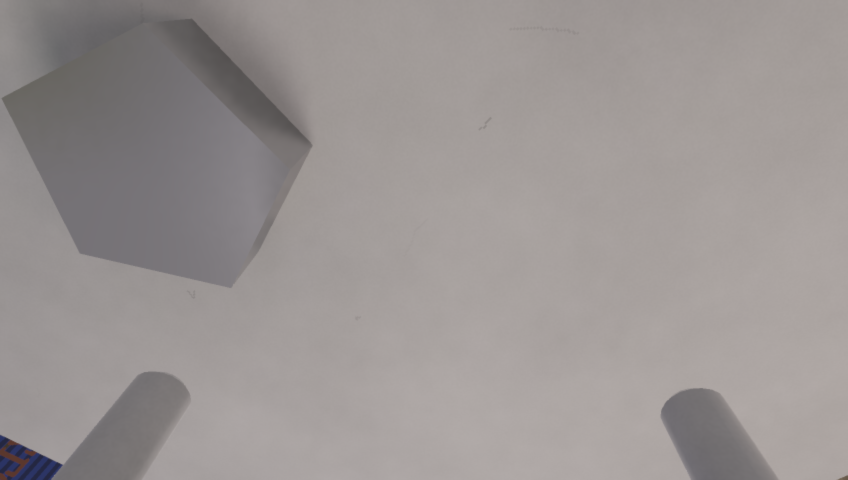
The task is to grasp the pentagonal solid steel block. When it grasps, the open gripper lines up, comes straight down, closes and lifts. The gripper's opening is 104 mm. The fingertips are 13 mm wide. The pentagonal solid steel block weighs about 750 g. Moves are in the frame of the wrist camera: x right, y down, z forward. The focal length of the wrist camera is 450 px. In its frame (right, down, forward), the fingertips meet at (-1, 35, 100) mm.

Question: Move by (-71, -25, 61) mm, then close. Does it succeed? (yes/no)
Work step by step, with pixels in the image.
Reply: Open fingertips: (84, 265) and (367, 270)
Their height above the table: 10 mm
Way in: clear.
The fingers overlap it by 14 mm from their tips.
They meet a corner or a slope.
That's too steep for friction to hold.
Answer: no
